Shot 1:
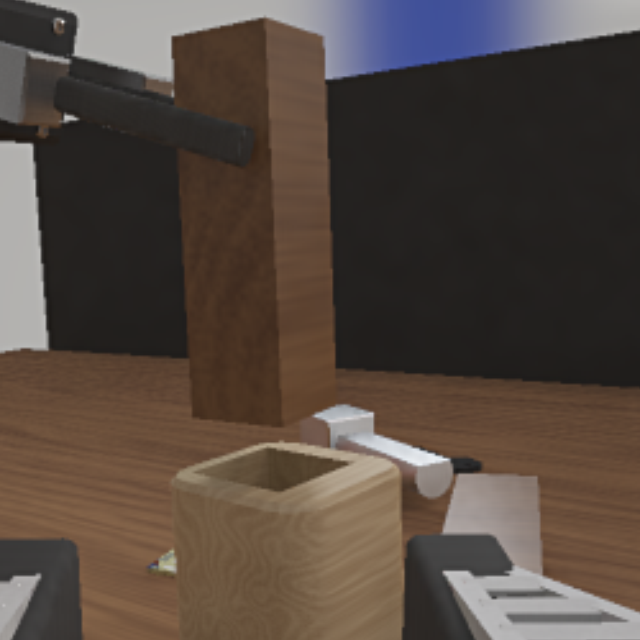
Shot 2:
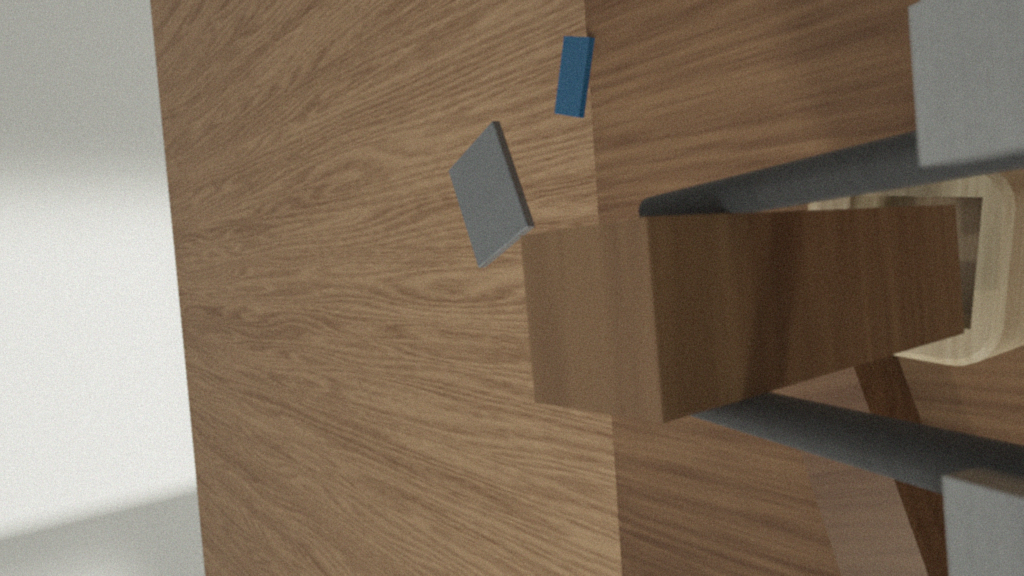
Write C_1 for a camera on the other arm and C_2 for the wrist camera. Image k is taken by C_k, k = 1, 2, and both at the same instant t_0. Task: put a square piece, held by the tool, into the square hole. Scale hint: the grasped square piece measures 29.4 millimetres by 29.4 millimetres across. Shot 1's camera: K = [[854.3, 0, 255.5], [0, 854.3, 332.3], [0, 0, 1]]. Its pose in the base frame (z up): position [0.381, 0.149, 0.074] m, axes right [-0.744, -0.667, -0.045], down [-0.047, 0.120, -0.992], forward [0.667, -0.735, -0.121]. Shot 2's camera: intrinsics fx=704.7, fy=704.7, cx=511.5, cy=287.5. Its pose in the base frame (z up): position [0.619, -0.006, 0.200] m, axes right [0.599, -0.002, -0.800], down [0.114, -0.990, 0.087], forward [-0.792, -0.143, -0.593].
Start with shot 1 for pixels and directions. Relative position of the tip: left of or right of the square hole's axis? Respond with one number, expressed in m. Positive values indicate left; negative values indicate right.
0.0014
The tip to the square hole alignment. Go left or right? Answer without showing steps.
Right
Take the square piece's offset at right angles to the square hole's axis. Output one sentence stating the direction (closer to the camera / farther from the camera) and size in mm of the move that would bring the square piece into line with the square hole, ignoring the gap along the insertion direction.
Move it 4.0 mm closer to the camera.
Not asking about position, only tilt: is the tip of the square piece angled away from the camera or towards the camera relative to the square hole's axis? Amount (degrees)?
0 degrees
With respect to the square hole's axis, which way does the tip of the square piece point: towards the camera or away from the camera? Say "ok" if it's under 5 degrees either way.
ok
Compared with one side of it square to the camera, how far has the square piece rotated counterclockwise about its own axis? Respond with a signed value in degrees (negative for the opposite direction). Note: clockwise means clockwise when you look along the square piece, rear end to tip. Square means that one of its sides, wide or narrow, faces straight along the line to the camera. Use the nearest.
-33
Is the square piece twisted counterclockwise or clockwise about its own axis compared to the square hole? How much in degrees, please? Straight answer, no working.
Counterclockwise, 8 degrees
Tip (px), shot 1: (265, 411)
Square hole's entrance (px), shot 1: (273, 467)
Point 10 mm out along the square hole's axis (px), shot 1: (271, 432)
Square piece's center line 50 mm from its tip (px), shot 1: (257, 232)
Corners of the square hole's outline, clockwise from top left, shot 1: (191, 472), (267, 446), (354, 462), (279, 492)
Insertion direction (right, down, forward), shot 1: [0.05, 0.99, 0.12]
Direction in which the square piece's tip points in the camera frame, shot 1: [0.05, 0.99, 0.12]
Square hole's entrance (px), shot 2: (907, 258)
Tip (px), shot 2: (893, 272)
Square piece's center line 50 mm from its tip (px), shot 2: (774, 290)
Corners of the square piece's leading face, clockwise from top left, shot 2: (831, 218), (955, 204), (964, 333), (839, 331)
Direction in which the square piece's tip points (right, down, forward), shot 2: [0.80, -0.09, 0.59]
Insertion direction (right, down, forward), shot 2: [0.80, -0.09, 0.59]
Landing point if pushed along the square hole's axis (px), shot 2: (921, 267)
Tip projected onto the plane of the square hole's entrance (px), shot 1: (268, 463)
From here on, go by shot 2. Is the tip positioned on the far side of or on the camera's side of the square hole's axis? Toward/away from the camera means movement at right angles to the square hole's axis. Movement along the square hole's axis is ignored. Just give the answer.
Camera's side
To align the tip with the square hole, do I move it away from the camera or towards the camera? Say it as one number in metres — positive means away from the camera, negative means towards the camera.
0.0031
